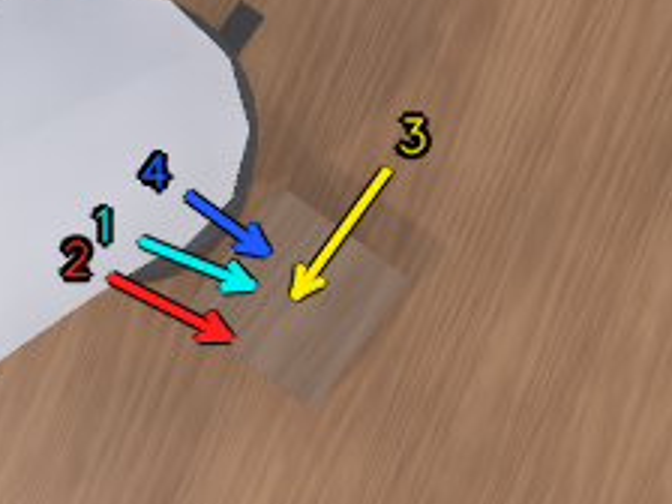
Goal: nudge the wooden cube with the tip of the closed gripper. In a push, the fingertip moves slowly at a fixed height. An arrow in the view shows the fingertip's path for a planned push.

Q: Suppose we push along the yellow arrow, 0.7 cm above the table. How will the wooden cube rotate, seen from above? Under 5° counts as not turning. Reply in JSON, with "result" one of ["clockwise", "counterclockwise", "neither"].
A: {"result": "neither"}

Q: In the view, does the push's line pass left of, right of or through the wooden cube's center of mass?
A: Through it

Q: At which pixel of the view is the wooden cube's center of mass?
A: [293, 299]

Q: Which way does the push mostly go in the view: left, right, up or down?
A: down
